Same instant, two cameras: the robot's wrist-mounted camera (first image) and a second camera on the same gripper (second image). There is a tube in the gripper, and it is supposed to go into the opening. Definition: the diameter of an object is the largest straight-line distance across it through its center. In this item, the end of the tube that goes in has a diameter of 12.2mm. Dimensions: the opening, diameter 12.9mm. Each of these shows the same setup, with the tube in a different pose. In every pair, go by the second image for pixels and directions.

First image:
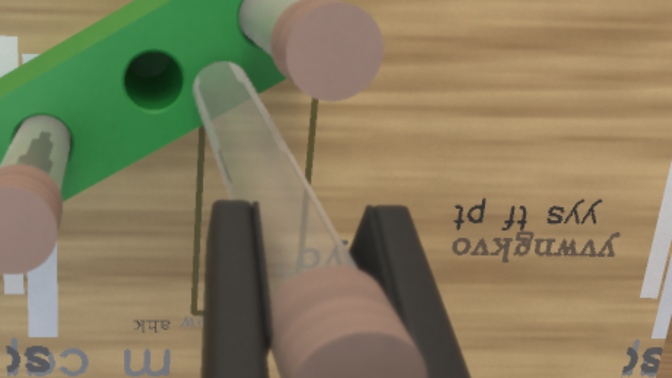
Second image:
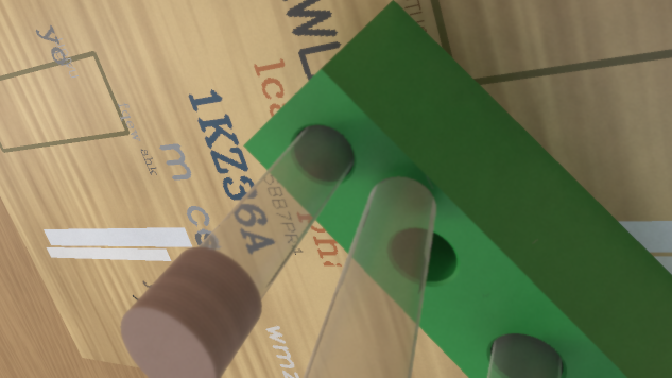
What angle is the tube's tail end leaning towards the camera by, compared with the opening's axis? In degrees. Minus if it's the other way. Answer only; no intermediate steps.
6
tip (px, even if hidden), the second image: (402, 203)
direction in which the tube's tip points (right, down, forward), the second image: [0.37, -0.35, 0.86]

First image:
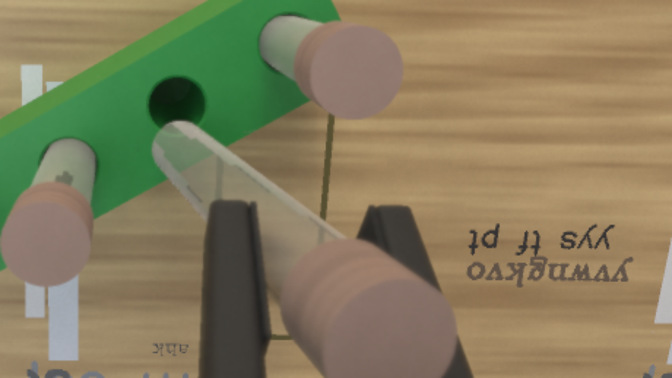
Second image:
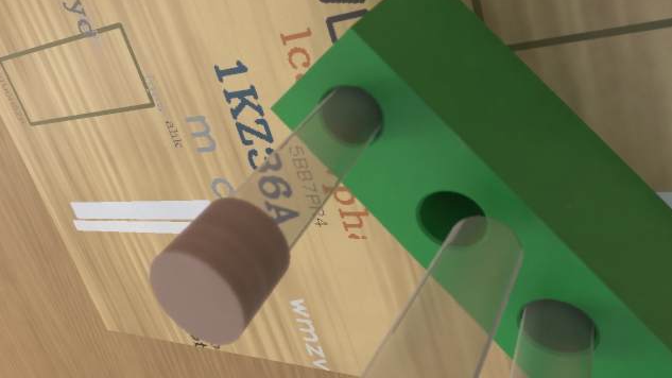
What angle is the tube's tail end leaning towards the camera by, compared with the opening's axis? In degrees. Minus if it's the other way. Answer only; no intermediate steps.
8
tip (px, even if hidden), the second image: (486, 245)
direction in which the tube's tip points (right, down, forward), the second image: [0.56, -0.27, 0.78]

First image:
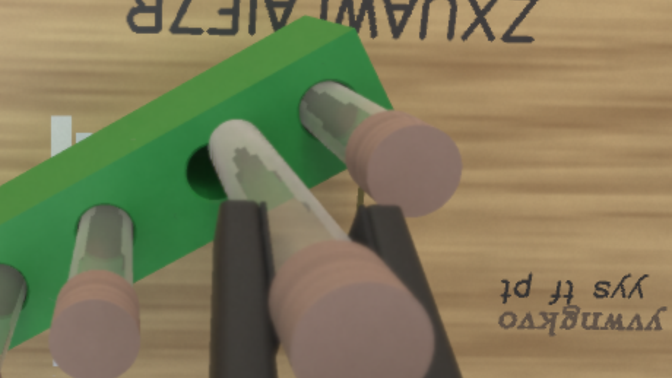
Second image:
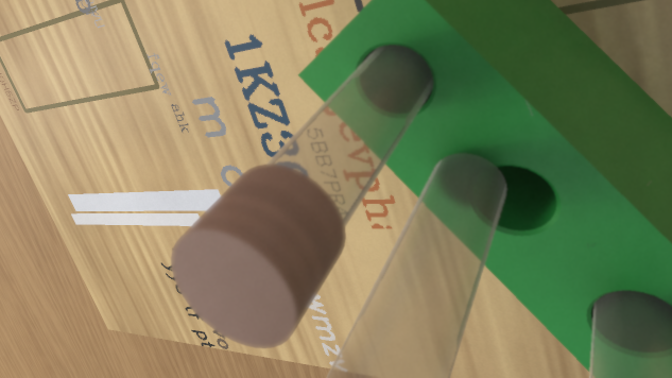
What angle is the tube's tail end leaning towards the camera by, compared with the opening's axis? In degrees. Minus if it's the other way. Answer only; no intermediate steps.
0
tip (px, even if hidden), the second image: (469, 181)
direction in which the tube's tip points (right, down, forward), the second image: [0.51, -0.42, 0.75]

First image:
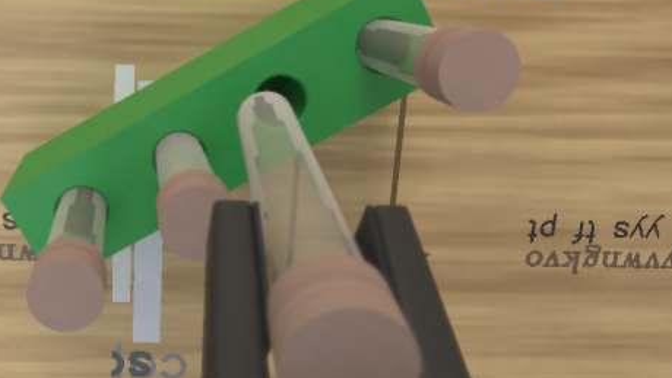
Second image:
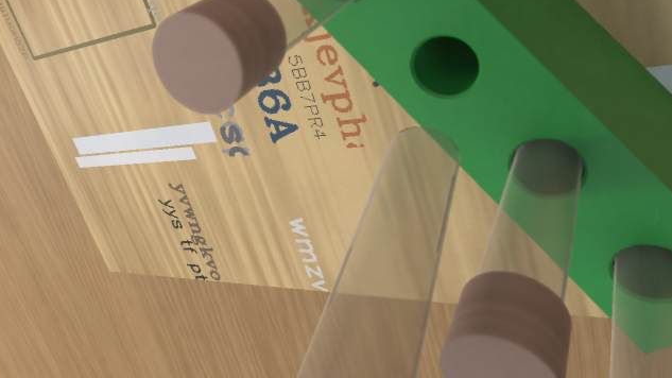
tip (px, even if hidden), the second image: (423, 153)
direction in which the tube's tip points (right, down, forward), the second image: [0.41, -0.47, 0.78]

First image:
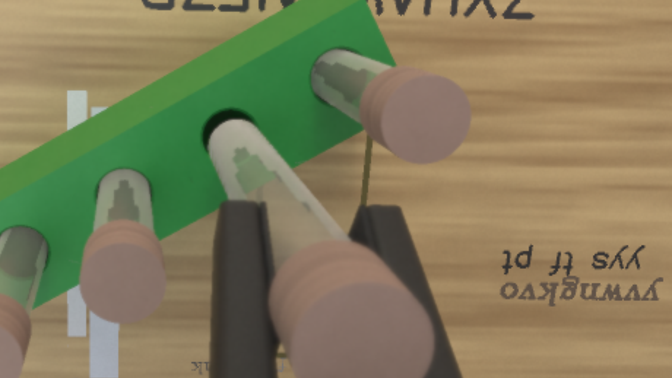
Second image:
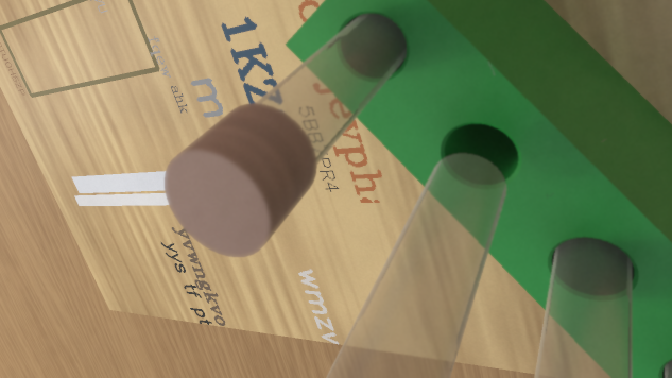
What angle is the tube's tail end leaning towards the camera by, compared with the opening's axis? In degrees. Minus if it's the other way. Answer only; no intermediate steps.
0
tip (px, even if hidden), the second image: (469, 181)
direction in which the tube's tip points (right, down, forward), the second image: [0.51, -0.42, 0.75]
